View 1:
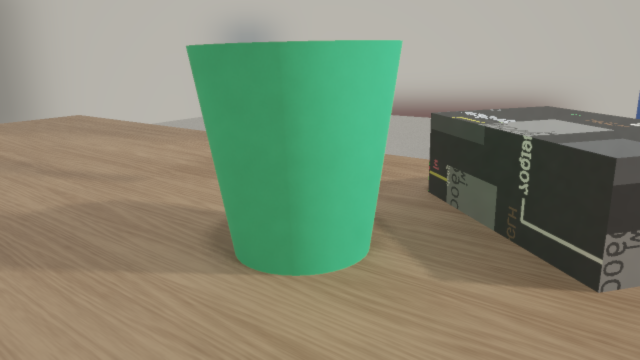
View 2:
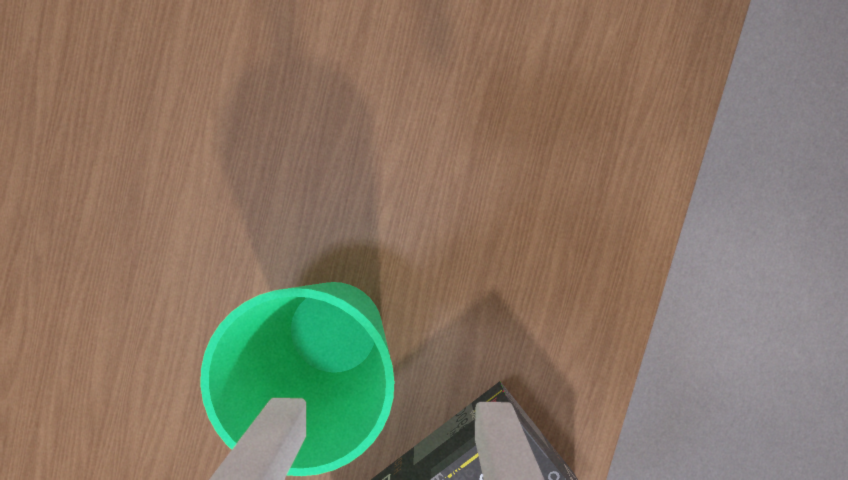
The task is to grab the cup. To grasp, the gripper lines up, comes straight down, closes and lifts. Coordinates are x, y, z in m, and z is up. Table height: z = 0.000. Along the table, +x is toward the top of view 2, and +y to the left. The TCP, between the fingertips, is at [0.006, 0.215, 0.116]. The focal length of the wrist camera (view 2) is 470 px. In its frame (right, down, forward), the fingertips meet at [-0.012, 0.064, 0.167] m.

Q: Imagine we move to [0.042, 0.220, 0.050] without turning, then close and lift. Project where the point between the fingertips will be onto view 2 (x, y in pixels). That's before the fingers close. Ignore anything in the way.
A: [390, 284]

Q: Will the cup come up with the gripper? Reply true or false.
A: false

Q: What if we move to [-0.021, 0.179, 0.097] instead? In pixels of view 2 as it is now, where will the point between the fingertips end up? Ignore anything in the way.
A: [484, 462]

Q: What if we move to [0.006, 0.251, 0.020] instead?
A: [339, 339]

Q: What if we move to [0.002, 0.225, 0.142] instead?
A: [353, 471]

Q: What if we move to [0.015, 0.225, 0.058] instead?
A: [380, 343]
